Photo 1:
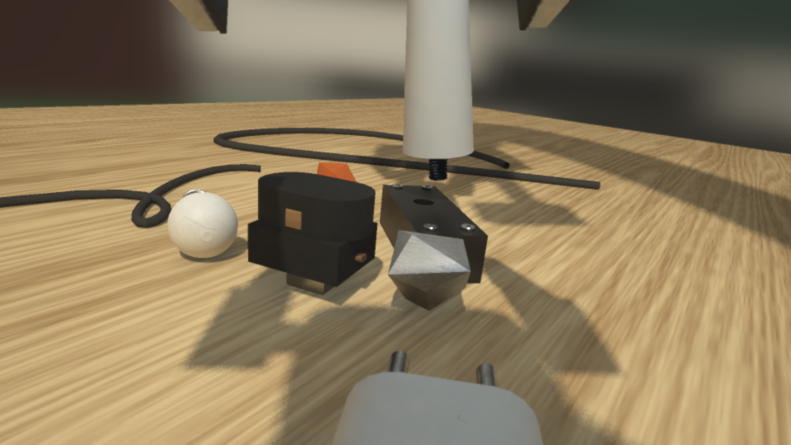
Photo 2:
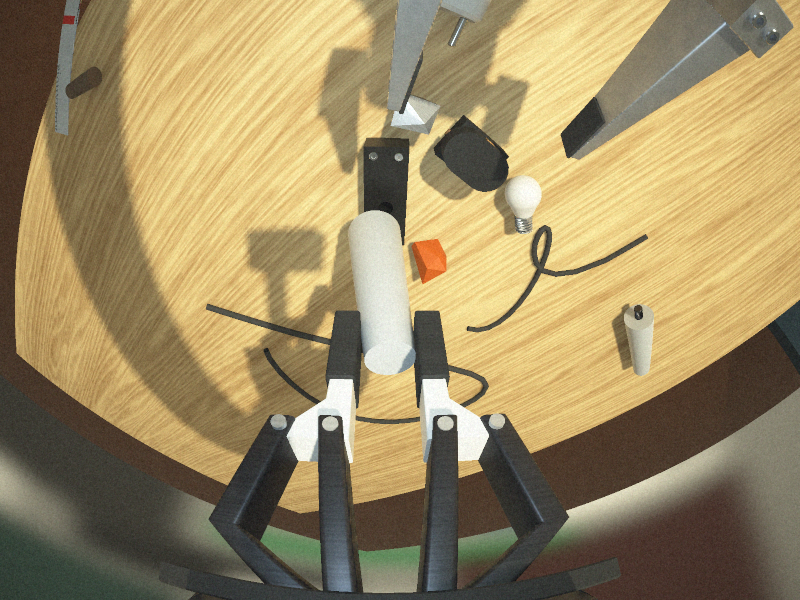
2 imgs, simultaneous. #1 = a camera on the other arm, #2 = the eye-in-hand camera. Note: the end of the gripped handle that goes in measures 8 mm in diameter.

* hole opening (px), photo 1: (423, 202)
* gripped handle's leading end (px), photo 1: (438, 178)
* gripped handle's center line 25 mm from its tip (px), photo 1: (437, 117)
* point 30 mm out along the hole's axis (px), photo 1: (432, 128)
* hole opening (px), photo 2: (385, 208)
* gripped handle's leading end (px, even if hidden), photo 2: (372, 223)
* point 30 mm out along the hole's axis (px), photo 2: (383, 234)
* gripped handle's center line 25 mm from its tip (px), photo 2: (375, 246)
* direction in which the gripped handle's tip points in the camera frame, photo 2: [-0.12, -0.64, 0.76]
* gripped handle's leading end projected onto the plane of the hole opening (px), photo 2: (373, 216)
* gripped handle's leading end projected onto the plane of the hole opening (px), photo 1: (435, 198)
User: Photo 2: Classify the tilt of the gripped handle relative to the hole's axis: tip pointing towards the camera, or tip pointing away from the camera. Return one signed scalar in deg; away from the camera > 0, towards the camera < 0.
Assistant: 1
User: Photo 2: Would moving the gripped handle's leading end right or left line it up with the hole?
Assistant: right
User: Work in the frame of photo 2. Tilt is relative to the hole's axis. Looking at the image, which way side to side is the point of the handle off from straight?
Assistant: Left
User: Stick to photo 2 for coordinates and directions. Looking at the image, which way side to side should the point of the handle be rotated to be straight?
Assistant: Right
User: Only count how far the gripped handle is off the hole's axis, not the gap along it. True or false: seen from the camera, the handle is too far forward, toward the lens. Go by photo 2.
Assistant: False
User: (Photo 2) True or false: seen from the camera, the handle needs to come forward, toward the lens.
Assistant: True
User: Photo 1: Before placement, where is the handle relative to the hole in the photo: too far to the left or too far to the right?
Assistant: It's too far to the right.
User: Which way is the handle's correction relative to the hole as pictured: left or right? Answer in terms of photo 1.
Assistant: Left
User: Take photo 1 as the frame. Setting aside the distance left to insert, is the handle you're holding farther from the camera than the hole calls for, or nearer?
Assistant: Farther
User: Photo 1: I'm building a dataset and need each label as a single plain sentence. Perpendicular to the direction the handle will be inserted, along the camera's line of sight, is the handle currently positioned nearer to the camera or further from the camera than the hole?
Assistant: It is positioned further from the camera.
